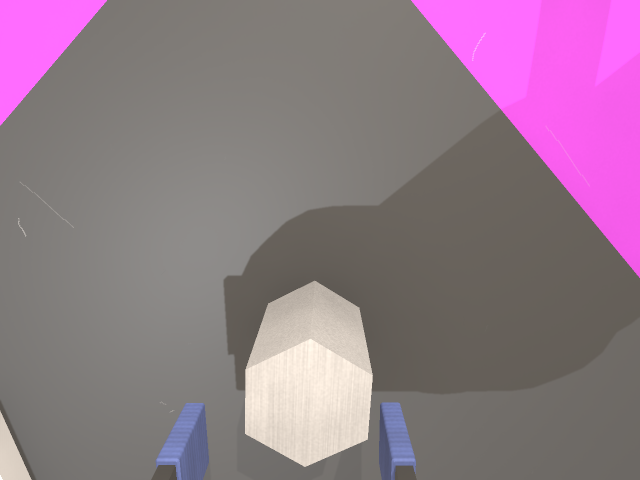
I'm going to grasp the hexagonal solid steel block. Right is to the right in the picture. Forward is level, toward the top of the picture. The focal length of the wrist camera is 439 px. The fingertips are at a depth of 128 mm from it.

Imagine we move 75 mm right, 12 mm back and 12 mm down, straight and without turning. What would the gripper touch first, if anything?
The hexagonal solid steel block

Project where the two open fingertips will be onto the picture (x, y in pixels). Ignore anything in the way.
(452, 441) and (608, 441)

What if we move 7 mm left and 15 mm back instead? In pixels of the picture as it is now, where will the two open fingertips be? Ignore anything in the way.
(188, 475) and (355, 475)

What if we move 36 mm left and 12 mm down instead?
(104, 407) and (261, 407)

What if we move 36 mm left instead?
(84, 431) and (255, 431)

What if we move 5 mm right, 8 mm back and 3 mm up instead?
(224, 462) and (397, 462)

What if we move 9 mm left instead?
(175, 432) and (347, 432)
